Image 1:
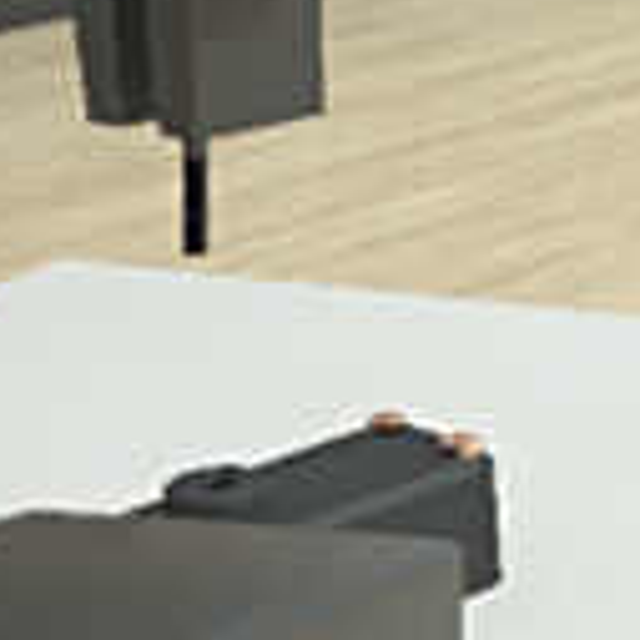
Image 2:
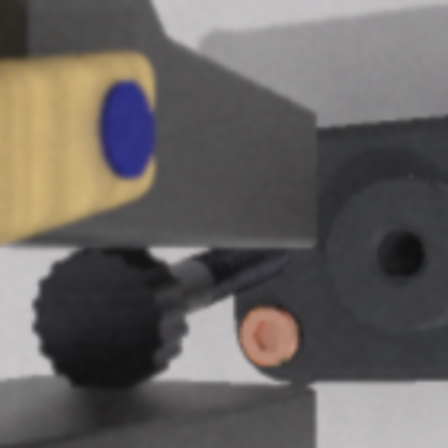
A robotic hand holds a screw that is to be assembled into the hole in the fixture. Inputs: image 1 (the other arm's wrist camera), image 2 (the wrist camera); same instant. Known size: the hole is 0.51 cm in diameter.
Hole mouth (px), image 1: (216, 482)
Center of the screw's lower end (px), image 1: (195, 252)
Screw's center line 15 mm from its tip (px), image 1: (195, 152)
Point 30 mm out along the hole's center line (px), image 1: (198, 281)
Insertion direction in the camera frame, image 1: [0.08, 0.98, 0.20]
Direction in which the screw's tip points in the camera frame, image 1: [-0.01, 0.95, 0.33]
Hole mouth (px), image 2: (398, 254)
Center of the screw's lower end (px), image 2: (267, 253)
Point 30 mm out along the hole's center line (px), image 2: (288, 252)
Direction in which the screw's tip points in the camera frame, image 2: [0.43, -0.16, 0.89]
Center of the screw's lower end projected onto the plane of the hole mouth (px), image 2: (397, 255)
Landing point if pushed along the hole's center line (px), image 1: (216, 482)

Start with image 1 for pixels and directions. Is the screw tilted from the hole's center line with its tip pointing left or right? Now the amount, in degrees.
Left, 5°

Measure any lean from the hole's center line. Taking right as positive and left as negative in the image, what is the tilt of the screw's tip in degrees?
-5°

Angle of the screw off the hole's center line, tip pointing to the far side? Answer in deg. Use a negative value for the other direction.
8
